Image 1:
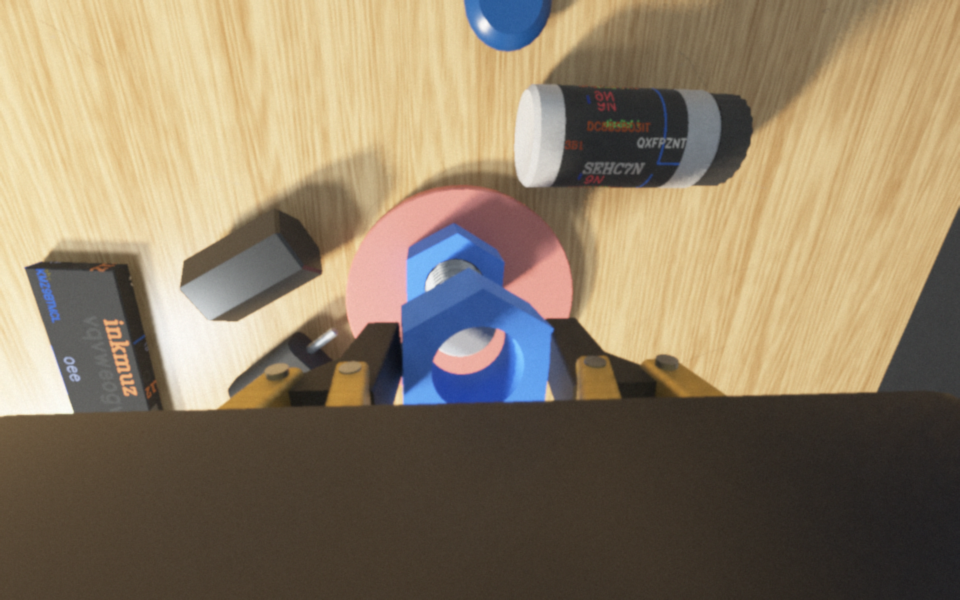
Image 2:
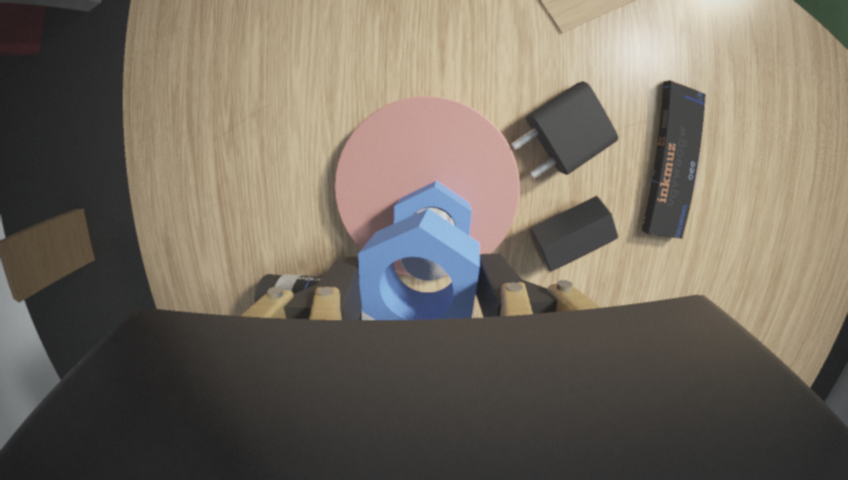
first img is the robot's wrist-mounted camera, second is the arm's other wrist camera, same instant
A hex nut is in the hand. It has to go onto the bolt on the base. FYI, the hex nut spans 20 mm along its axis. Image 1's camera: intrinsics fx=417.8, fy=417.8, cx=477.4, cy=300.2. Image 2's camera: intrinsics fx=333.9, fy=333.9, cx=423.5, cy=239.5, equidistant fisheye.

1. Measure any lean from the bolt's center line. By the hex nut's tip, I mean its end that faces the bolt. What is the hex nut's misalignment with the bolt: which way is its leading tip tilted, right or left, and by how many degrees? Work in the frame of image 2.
Right, 4 degrees
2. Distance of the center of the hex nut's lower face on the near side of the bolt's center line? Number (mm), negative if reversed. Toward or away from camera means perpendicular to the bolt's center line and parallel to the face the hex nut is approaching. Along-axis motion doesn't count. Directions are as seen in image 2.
0.0
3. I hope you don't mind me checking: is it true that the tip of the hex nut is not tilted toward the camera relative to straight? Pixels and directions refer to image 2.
No
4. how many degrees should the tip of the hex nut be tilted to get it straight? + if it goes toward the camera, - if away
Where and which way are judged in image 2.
-3°
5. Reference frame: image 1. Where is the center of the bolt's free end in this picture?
(462, 326)
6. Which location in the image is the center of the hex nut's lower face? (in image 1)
(465, 338)
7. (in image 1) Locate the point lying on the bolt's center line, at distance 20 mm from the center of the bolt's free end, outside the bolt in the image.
(468, 356)
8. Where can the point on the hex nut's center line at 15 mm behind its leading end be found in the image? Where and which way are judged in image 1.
(474, 360)
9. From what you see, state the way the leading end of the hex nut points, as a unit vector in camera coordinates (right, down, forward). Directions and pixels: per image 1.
[-0.19, -0.33, 0.93]
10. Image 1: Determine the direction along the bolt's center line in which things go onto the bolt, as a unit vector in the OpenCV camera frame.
[-0.12, -0.37, 0.92]
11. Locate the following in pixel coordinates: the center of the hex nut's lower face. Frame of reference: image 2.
(425, 264)
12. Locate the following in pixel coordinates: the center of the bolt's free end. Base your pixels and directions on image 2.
(427, 256)
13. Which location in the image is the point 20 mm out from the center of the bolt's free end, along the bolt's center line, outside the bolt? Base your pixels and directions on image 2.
(423, 277)
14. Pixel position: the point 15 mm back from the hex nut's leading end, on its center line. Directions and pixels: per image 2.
(418, 283)
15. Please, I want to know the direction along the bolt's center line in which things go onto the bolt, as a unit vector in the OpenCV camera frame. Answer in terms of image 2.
[0.07, -0.32, 0.94]
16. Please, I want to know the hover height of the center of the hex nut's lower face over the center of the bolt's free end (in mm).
8.6
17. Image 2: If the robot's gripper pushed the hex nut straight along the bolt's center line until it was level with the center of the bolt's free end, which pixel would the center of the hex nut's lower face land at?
(426, 256)
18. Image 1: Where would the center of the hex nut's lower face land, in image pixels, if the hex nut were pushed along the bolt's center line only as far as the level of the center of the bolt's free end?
(463, 326)
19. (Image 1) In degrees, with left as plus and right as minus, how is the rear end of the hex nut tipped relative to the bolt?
-5°
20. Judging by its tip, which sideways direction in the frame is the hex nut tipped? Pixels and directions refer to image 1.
Left
